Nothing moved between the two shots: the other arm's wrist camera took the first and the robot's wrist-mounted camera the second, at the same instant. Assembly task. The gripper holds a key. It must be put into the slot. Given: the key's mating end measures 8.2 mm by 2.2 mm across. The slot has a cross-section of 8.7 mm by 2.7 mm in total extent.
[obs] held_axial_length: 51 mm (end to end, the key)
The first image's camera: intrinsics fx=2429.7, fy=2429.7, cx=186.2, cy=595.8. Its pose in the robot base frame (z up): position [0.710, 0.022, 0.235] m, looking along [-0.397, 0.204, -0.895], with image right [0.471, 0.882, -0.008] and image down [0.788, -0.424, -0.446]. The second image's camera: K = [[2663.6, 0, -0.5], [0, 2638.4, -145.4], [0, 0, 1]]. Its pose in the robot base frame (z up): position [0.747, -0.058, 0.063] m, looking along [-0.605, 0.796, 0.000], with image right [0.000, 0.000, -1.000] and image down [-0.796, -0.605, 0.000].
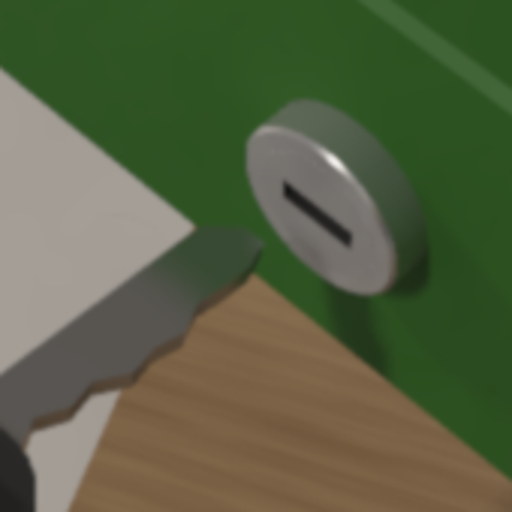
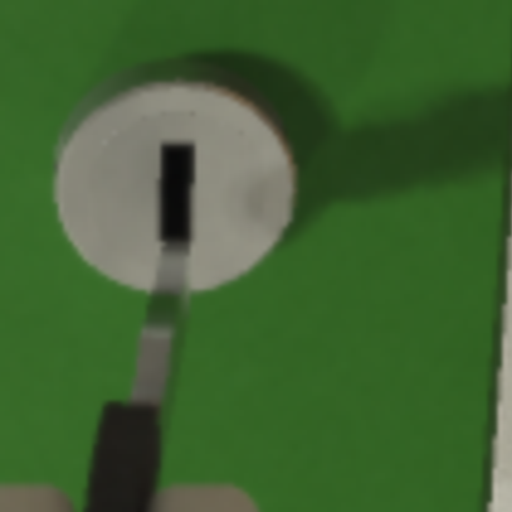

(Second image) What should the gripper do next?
Swing the key's rear end 8.5° right and 2.1° away from the camera, pivoting on its tip. Move the key 2 mm toward the camera. Then guide it straight in.
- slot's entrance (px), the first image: (317, 214)
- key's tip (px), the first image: (252, 242)
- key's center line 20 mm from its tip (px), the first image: (100, 357)
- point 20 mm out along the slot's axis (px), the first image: (165, 345)
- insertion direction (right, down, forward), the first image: [0.70, -0.64, 0.31]
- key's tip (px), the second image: (179, 254)
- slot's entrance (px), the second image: (176, 191)
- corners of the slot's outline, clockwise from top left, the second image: (160, 142), (194, 142), (192, 240), (158, 240)
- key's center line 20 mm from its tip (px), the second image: (154, 384)
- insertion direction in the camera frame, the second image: [0.00, -0.34, 0.94]
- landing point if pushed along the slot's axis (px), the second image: (174, 215)
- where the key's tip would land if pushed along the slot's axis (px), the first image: (301, 200)
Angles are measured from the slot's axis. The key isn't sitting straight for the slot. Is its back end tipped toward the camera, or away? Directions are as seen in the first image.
Toward
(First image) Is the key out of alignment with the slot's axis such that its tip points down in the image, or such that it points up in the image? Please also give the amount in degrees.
down, 2.9°
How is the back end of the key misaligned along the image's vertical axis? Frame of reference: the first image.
Tilted up
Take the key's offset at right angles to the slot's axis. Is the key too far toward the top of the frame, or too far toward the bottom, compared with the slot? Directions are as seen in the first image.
Too far toward the top
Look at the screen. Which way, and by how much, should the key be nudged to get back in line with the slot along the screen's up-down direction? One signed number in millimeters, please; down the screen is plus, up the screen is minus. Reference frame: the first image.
+2 mm
